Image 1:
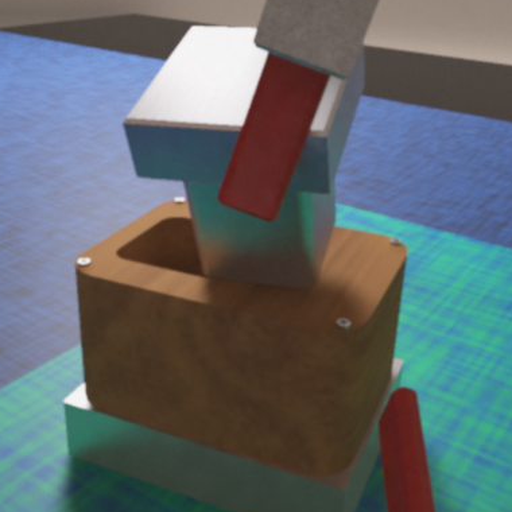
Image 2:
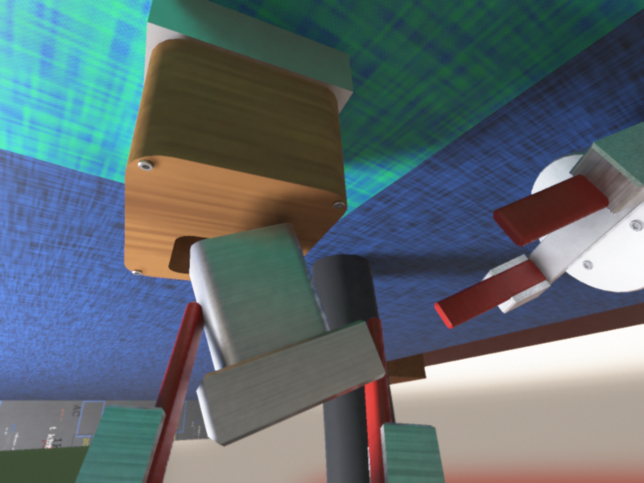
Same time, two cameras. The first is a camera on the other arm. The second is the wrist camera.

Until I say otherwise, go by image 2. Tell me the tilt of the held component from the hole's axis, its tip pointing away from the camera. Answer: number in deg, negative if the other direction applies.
-4
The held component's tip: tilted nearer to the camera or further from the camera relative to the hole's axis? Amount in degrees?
Nearer, 4°
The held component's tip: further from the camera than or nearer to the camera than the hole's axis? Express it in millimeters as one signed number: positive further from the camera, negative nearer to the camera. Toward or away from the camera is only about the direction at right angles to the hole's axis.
-27.6
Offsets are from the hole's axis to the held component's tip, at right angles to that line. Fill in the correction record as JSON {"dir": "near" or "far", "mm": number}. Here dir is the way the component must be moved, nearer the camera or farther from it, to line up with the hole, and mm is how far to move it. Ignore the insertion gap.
{"dir": "far", "mm": 27.6}
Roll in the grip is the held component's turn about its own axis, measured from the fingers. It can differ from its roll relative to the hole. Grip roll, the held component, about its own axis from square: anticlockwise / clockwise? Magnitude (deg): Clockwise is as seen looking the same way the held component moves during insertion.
Clockwise, 13°
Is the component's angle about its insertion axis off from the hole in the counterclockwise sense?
Yes.
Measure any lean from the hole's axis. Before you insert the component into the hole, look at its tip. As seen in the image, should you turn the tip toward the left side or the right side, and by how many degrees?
The right side, 19 degrees
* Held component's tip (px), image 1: (270, 241)
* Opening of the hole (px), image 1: (193, 244)
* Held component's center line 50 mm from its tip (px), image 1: (253, 103)
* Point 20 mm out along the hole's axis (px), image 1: (193, 188)
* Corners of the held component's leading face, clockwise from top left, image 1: (232, 200), (338, 210), (315, 290), (197, 275)
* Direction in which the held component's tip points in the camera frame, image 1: [0.10, 0.75, 0.66]
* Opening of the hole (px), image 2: (219, 260)
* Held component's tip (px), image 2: (239, 251)
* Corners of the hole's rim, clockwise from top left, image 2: (176, 233), (277, 247), (251, 280), (166, 271)
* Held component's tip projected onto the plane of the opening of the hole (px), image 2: (240, 232)
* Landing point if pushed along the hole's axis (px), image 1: (269, 264)
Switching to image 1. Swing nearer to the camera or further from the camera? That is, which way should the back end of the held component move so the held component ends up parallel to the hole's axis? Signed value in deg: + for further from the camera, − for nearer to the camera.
18
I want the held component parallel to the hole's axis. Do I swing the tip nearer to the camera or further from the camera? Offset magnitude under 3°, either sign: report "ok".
Nearer
